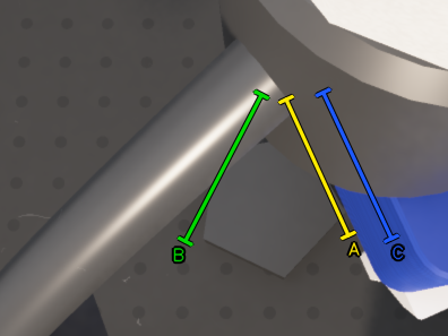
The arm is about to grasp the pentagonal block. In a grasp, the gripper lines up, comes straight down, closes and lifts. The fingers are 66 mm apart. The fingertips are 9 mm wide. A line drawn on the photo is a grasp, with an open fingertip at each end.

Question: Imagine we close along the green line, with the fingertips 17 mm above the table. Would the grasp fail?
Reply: Yes.
